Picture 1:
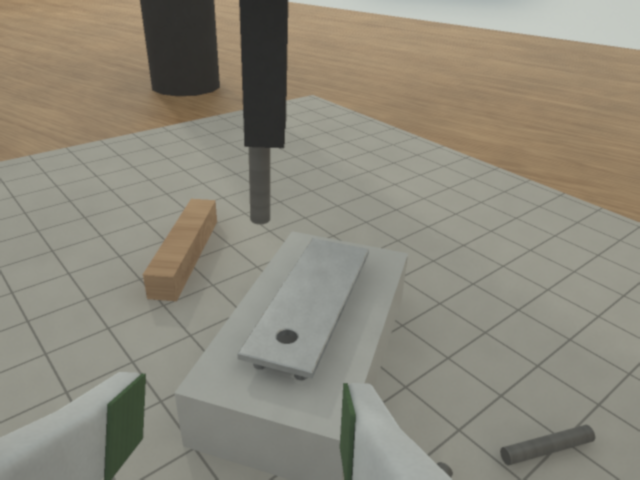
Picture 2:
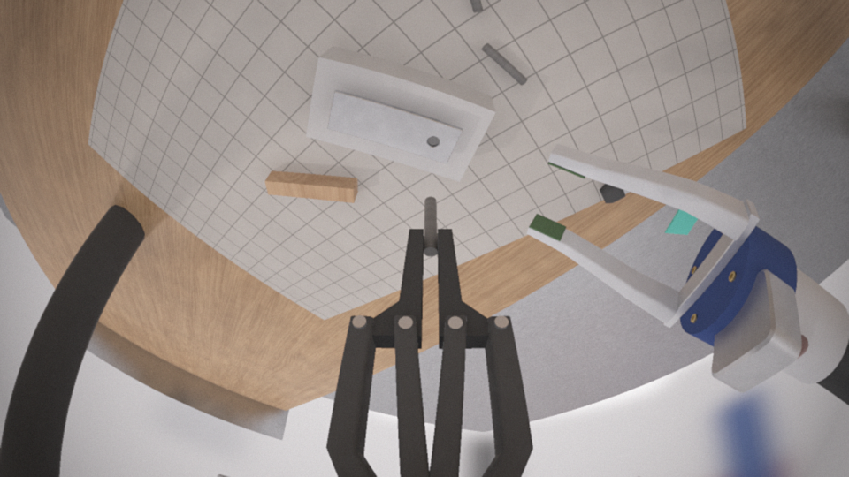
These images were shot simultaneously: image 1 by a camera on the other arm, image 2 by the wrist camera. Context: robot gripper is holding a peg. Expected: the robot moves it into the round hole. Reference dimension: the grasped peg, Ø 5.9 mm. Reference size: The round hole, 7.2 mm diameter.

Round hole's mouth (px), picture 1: (287, 335)
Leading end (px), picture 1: (260, 219)
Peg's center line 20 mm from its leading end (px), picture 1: (259, 156)
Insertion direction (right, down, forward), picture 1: [-0.03, 0.85, 0.52]
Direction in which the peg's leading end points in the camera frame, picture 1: [-0.05, 0.82, 0.57]
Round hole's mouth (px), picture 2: (433, 142)
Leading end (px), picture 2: (430, 201)
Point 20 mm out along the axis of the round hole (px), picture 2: (431, 160)
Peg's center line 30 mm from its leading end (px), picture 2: (430, 245)
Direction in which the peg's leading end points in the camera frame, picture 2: [0.01, -0.71, 0.70]
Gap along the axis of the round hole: 45 mm
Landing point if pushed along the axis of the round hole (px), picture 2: (434, 152)
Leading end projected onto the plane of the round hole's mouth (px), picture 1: (264, 337)
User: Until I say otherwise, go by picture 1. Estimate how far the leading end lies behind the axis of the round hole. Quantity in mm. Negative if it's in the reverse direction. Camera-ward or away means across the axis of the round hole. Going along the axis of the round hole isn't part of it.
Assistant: 0
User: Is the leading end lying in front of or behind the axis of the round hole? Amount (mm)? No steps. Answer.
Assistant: 0 mm
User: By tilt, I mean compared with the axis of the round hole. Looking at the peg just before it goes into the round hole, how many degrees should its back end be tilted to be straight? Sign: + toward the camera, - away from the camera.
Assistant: -3°
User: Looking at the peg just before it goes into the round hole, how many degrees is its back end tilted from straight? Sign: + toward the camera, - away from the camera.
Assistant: +3°
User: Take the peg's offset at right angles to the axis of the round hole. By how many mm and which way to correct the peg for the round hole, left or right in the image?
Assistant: 8 mm right
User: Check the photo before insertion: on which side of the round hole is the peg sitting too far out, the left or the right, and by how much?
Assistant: The left, 8 mm
